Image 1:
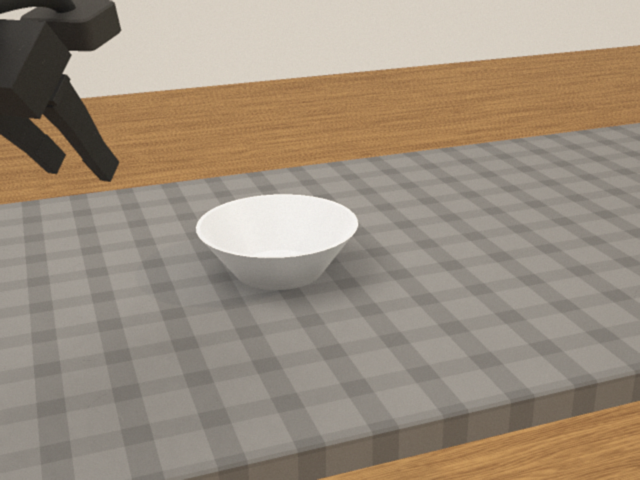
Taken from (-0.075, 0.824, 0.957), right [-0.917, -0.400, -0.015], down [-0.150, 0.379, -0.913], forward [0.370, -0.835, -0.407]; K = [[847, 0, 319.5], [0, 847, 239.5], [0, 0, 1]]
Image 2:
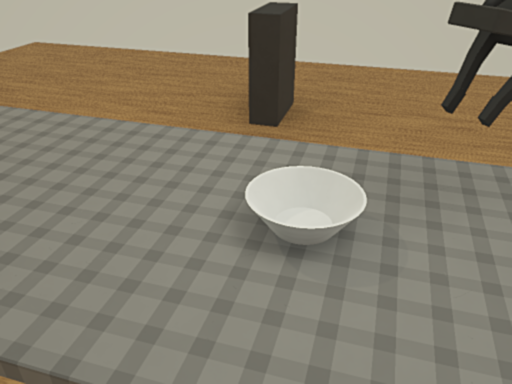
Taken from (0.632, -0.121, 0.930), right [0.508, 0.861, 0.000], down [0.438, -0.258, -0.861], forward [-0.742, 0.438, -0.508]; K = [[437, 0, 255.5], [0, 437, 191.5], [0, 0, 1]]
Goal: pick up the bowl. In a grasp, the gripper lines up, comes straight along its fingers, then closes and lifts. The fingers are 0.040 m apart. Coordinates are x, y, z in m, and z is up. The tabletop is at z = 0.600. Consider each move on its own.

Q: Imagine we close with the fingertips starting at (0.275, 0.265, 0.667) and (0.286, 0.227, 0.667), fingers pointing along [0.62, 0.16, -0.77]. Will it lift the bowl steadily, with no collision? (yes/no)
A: no

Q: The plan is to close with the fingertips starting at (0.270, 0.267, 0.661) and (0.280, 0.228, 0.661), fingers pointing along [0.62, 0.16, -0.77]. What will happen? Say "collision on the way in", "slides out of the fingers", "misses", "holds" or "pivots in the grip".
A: misses
